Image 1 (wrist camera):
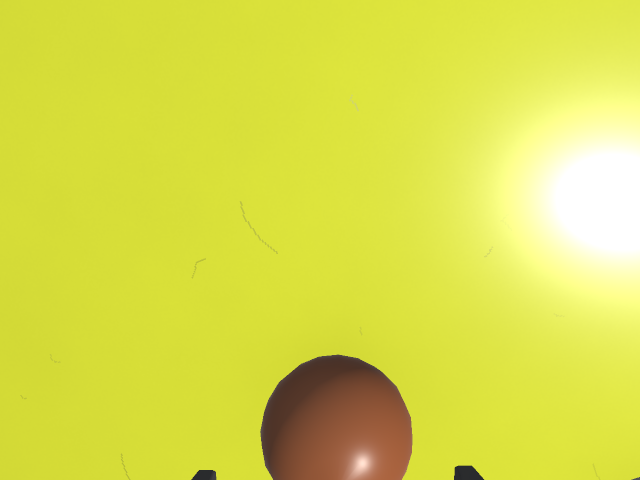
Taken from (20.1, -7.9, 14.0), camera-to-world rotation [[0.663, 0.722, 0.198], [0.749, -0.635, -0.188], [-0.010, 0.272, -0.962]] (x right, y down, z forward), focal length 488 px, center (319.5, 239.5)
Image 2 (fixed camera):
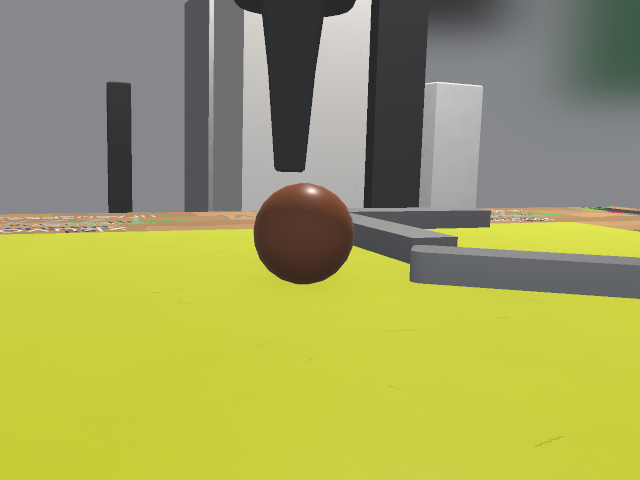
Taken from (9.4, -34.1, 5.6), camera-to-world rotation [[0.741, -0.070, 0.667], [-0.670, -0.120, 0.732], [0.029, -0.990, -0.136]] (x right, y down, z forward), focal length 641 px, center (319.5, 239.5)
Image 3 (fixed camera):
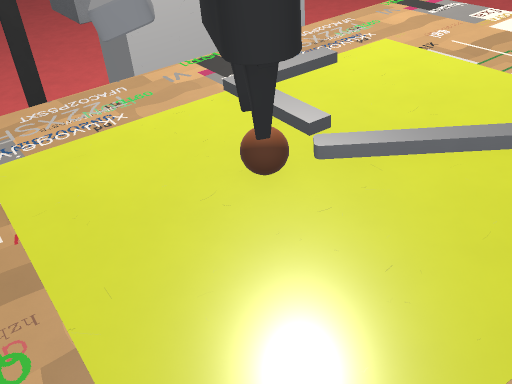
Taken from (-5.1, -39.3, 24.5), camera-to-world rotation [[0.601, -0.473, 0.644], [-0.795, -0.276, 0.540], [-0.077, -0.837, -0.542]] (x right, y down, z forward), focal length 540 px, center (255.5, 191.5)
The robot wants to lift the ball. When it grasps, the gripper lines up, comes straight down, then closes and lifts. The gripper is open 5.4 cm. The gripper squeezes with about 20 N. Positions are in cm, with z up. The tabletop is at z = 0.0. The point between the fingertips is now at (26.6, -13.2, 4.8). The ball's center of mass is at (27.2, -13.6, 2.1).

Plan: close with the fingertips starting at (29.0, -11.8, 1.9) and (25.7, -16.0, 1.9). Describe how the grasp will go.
It's held firmly, and lifts cleanly.
